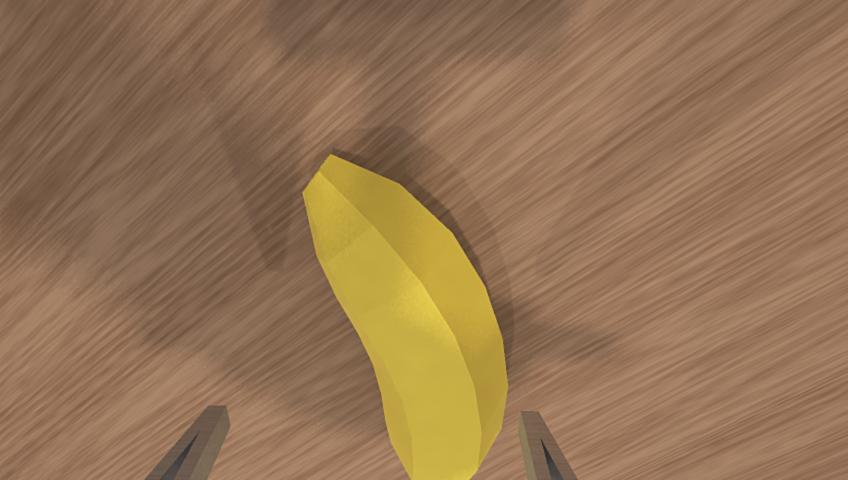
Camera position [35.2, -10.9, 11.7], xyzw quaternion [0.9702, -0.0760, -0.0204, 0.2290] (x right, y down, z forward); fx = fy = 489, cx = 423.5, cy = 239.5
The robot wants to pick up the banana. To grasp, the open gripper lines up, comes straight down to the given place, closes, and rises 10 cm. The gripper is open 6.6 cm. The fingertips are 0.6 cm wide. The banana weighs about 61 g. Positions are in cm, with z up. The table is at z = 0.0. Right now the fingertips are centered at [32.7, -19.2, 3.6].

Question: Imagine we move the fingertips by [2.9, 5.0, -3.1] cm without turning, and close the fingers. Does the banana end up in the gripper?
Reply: No.

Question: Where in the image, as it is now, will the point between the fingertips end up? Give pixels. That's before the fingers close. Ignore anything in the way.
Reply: [464, 146]
